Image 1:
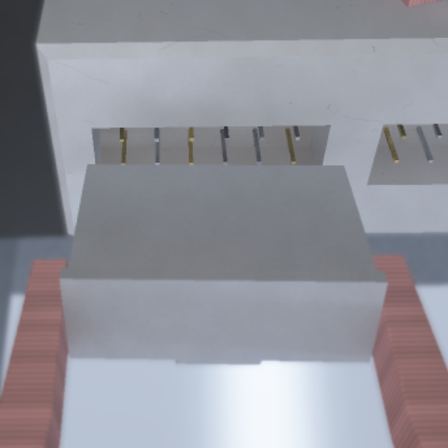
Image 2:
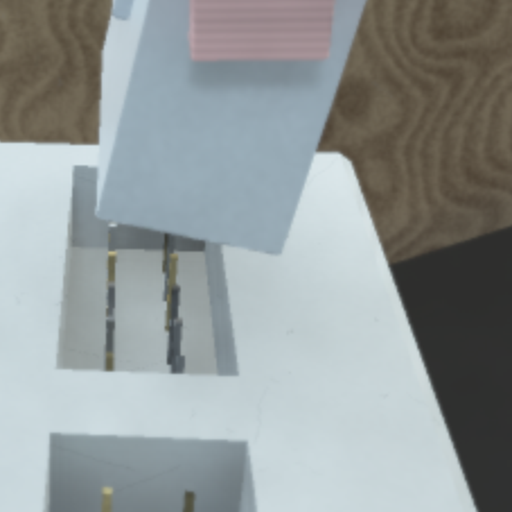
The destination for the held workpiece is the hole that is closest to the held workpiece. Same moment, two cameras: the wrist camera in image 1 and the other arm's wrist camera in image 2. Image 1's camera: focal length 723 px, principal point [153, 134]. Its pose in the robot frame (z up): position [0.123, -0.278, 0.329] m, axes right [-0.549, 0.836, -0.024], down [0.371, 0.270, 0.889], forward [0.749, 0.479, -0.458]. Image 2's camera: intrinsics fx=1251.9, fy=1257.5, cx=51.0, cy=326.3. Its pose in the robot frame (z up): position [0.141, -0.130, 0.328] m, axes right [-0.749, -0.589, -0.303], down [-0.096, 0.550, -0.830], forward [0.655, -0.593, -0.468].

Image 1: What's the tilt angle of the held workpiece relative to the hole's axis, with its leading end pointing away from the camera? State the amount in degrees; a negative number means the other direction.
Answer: 11

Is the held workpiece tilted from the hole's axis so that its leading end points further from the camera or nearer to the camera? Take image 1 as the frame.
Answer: further

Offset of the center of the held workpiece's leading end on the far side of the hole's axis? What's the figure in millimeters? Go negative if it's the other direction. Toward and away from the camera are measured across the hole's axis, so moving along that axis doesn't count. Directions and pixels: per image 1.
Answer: -2.4

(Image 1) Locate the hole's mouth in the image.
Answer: [209, 158]

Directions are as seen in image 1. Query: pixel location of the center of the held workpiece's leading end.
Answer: [213, 201]

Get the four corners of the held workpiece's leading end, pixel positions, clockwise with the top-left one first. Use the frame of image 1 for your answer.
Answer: [87, 163], [343, 164], [332, 236], [93, 234]

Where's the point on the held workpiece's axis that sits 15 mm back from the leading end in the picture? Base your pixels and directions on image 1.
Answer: [217, 268]

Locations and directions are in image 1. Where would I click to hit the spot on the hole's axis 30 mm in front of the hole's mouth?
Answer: [219, 310]

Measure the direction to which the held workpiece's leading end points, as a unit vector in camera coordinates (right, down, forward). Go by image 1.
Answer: [0.03, -0.55, 0.83]

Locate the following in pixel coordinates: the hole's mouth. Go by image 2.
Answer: [144, 255]

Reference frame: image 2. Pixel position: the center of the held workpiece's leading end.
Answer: [178, 141]

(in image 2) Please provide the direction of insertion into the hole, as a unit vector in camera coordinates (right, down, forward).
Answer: [-0.01, 0.85, 0.53]

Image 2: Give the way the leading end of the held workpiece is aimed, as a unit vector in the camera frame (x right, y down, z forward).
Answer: [-0.20, 0.84, 0.51]

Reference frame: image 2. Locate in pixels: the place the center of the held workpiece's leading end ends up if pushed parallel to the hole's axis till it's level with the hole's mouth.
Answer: [170, 256]

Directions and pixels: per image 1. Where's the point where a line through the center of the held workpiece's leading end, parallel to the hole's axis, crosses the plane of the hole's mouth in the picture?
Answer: [209, 148]

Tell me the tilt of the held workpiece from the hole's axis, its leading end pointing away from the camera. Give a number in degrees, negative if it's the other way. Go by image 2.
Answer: -2

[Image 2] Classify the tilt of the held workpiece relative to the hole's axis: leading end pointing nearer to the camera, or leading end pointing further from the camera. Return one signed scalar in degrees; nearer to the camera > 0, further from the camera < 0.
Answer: 2
